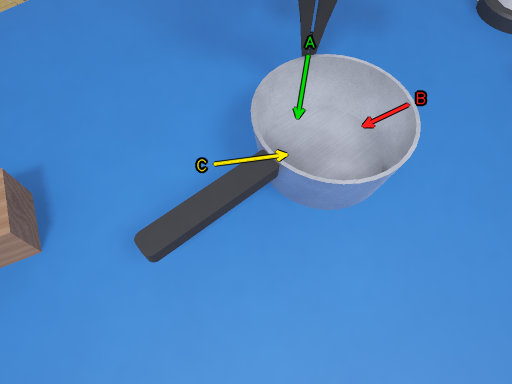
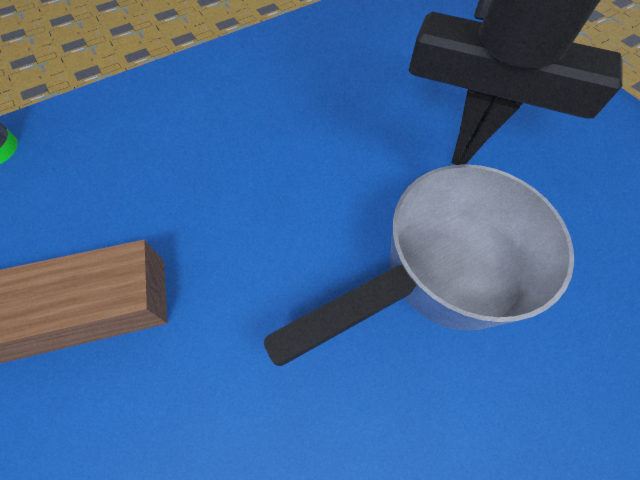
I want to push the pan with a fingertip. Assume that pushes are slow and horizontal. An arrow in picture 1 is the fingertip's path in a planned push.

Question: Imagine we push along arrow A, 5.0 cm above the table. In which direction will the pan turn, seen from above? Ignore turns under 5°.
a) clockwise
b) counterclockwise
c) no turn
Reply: b
